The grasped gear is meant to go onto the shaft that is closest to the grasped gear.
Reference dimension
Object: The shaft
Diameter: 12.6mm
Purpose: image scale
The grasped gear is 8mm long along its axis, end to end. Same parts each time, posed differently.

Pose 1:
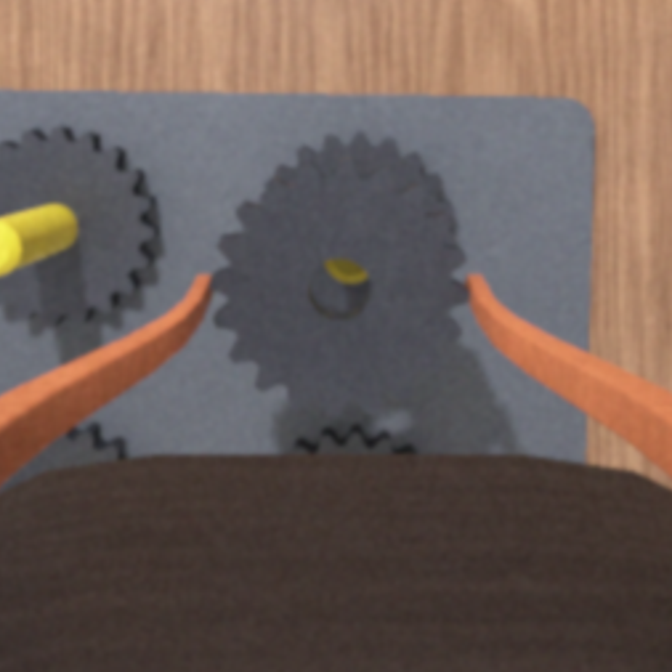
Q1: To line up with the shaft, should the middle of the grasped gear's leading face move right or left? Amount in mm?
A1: right, 2 mm
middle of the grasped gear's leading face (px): [339, 282]
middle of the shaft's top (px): [350, 257]
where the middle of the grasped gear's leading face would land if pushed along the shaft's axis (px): [340, 279]

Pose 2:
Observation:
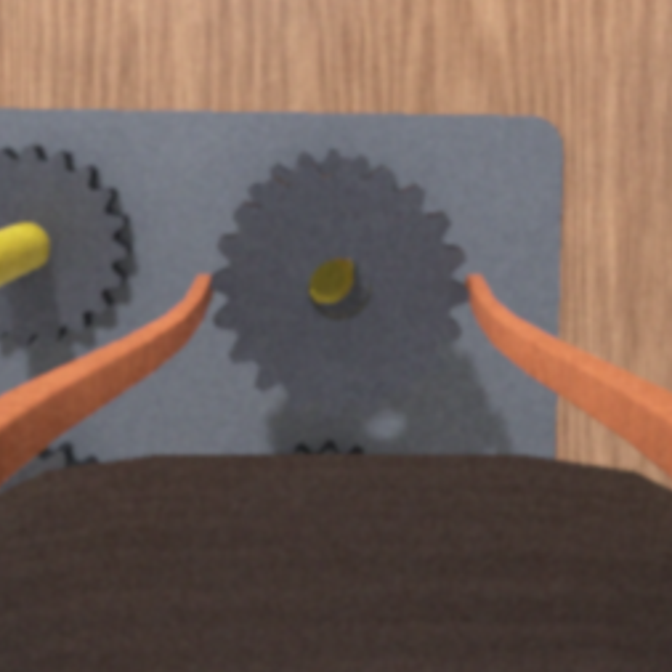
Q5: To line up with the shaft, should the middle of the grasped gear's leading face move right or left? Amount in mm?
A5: left, 3 mm
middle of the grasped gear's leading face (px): [339, 282]
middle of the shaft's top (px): [325, 277]
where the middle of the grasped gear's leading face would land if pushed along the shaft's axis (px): [339, 278]

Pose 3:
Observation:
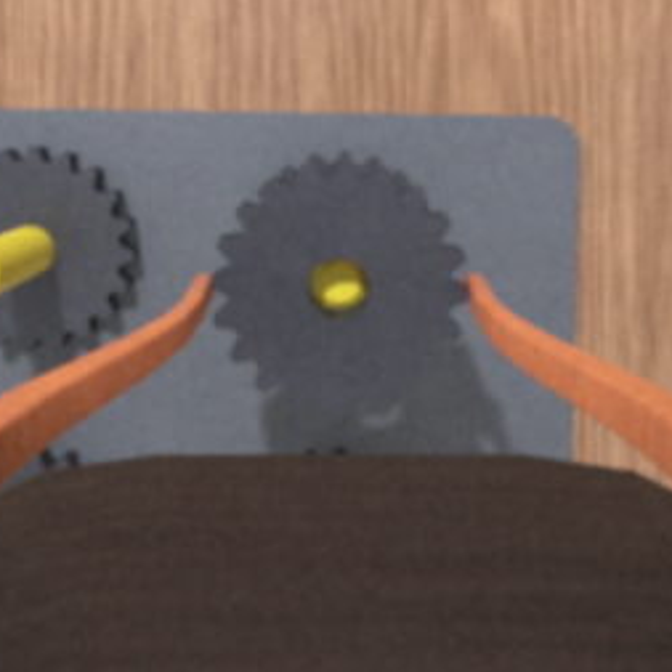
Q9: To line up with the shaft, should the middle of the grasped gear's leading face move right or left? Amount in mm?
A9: 0 mm
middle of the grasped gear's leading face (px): [339, 282]
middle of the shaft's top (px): [339, 282]
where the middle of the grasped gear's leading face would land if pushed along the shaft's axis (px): [339, 282]
